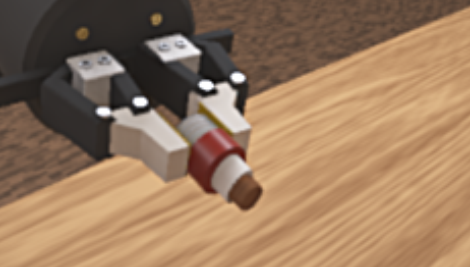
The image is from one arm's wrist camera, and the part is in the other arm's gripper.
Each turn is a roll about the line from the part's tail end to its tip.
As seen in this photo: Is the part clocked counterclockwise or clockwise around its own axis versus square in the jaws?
clockwise
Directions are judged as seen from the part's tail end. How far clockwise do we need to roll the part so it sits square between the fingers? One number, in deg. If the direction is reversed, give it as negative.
30
